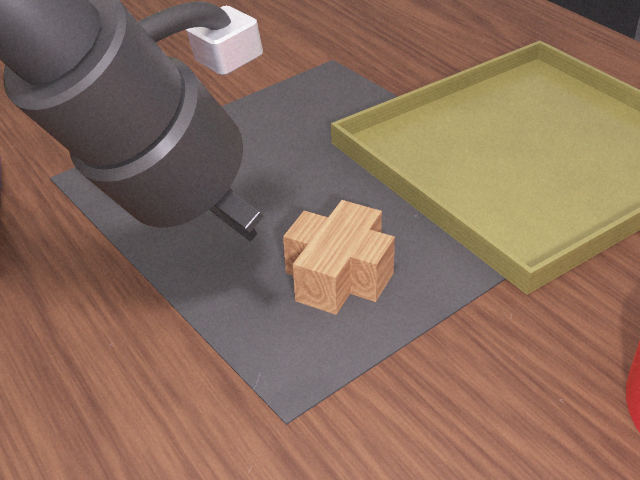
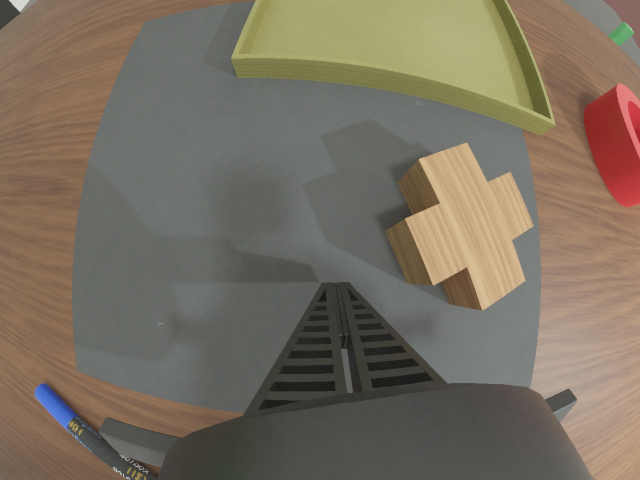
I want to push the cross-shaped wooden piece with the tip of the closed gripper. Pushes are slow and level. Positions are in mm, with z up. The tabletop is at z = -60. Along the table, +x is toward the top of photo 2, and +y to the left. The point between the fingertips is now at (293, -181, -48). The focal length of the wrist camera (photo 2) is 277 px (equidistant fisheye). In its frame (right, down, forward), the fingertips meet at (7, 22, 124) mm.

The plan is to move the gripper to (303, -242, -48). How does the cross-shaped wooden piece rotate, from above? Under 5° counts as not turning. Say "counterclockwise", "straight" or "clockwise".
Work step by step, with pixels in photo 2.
The push goes from (335, 289) to (454, 265).
In photo 2, it goes mostly right.
The center of mass is at (461, 228). Projected to the push's height, it's at (457, 229).
The push's line passes below the center of mass.
Pushing right, below the center of mass, turns it counterclockwise.
Answer: counterclockwise
